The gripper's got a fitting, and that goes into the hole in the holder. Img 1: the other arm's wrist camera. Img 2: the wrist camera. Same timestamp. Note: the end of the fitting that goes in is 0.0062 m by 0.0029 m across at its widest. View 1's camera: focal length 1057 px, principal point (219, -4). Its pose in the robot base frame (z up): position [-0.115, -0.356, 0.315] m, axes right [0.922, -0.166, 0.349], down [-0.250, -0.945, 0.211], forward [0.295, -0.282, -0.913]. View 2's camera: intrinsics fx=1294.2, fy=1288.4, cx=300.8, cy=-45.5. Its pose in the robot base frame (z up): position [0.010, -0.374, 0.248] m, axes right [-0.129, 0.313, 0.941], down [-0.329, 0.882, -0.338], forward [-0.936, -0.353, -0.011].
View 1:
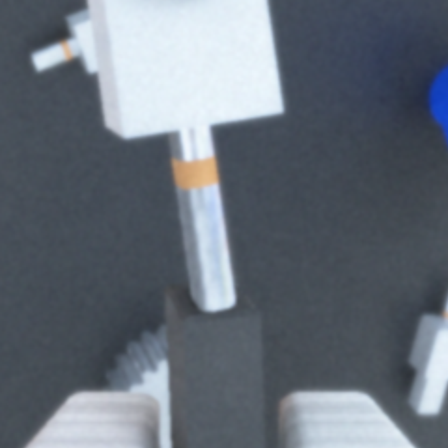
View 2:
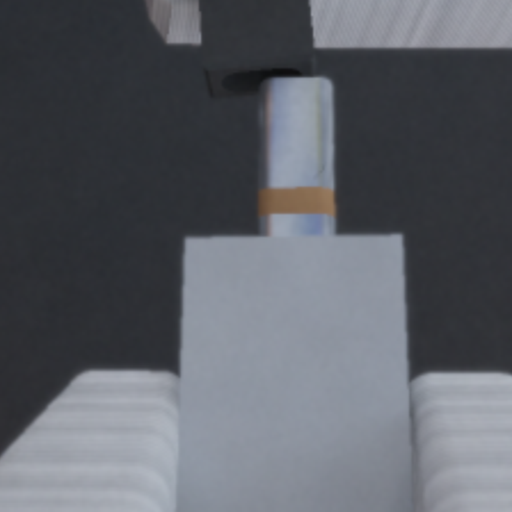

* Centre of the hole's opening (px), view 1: (210, 296)
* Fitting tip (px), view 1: (213, 301)
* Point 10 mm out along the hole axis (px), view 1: (205, 176)
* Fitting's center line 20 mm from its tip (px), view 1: (177, 54)
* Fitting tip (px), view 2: (295, 83)
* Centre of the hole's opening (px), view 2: (261, 80)
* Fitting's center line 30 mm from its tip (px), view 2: (296, 458)
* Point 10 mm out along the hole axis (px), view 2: (270, 190)
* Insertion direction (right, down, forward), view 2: [-0.09, -0.84, 0.53]
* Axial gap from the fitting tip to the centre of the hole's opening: 0.5 mm
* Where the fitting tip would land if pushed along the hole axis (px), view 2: (295, 78)
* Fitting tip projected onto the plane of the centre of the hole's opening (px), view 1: (214, 307)

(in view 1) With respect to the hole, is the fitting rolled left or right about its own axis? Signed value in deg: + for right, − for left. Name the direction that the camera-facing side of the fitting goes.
-1

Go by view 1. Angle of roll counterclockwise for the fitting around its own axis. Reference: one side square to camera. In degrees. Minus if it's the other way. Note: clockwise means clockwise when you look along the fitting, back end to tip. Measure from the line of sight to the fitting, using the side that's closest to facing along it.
9

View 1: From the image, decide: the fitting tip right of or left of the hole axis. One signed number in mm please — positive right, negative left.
0.3

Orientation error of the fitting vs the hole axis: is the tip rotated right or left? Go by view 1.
Right

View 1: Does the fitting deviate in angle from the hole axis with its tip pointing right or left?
Right

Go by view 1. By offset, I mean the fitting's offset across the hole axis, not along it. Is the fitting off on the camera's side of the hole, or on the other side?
the camera's side

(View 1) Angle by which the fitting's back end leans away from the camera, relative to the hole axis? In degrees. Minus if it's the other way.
4

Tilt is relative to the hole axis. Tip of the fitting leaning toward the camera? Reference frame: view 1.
Yes

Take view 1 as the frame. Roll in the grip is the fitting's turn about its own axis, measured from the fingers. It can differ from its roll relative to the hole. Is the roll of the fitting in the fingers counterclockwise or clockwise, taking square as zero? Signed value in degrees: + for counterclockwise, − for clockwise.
2
